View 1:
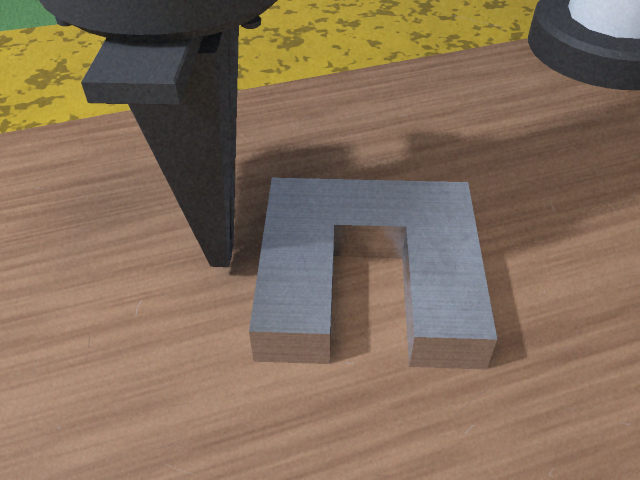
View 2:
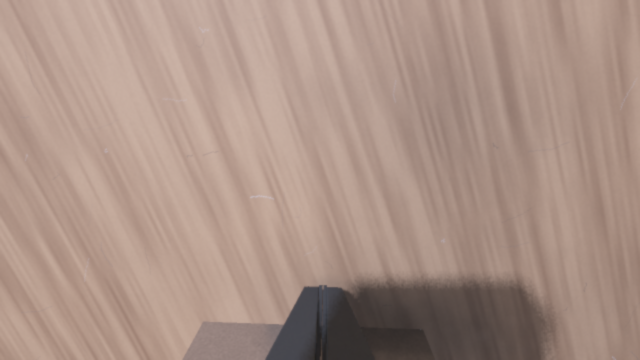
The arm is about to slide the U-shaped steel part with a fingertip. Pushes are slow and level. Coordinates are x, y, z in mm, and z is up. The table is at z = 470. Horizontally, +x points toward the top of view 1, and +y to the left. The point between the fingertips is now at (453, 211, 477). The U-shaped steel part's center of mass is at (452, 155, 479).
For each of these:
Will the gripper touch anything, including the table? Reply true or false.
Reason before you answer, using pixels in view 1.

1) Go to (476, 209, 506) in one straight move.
Path of the gripper's tip: (222, 257) to (223, 161)
Height above the table: 7 mm to 36 mm
Nothing is in the way.
Answer: false
